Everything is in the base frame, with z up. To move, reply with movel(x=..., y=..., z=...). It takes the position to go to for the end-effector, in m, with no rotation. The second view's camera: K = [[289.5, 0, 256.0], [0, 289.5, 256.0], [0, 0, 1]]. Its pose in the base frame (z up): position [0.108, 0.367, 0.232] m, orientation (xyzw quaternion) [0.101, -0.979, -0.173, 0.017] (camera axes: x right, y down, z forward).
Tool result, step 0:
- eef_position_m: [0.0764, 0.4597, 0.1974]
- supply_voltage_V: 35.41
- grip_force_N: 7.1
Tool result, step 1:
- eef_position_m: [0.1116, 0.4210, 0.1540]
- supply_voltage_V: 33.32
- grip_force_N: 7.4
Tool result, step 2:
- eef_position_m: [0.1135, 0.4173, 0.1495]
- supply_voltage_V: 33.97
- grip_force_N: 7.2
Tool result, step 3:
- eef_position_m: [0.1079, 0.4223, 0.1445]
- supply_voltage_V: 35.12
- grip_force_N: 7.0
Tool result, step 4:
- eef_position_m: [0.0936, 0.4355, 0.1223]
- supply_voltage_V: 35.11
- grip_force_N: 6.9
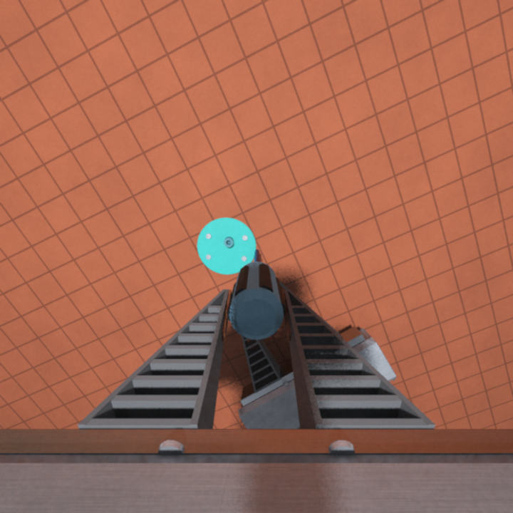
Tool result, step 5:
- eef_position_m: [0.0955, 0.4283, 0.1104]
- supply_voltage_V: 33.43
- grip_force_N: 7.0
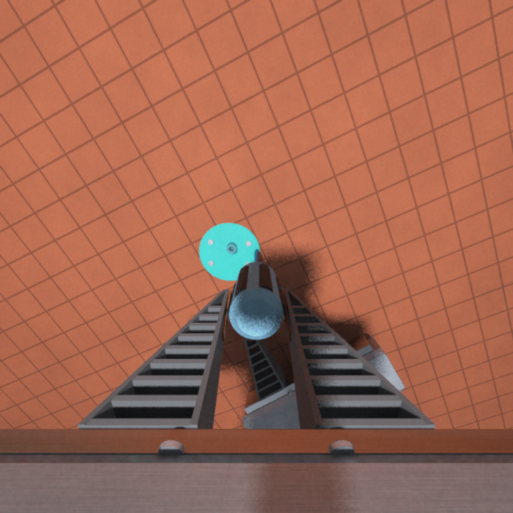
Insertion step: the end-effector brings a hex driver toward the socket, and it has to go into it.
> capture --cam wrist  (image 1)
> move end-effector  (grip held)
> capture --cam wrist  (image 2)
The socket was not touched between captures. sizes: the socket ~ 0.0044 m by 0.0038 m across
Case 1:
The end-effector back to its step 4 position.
movel(x=0.0936, y=0.4355, z=0.1223)
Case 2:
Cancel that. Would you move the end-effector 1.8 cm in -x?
movel(x=0.0775, y=0.4283, z=0.1104)
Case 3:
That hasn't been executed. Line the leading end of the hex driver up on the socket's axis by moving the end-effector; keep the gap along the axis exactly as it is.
movel(x=0.1164, y=0.4309, z=0.1104)
